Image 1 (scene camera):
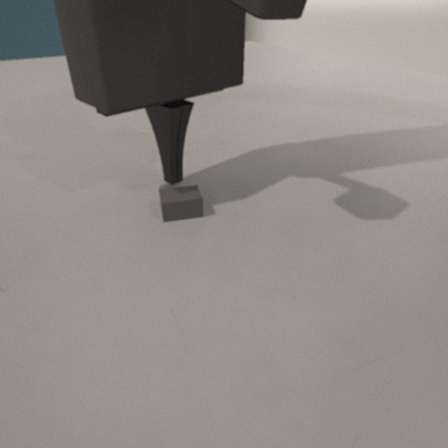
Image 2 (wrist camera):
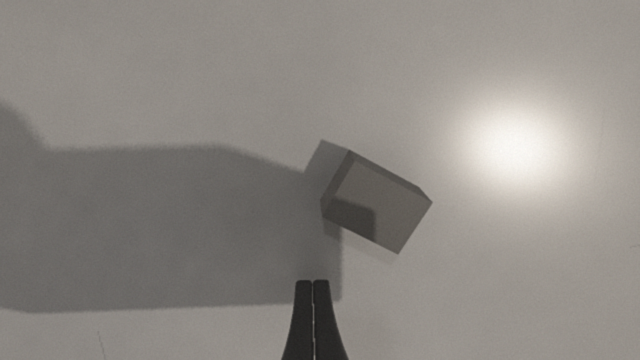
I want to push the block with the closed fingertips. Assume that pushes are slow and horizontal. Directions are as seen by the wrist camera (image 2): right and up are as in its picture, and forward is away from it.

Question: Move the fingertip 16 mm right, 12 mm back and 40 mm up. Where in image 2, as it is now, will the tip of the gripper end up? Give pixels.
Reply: [359, 186]

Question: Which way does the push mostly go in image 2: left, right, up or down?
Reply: up

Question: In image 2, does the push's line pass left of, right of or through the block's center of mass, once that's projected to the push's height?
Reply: Left of it

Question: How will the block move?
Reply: It slides, and turns clockwise by about 40° (seen from above).
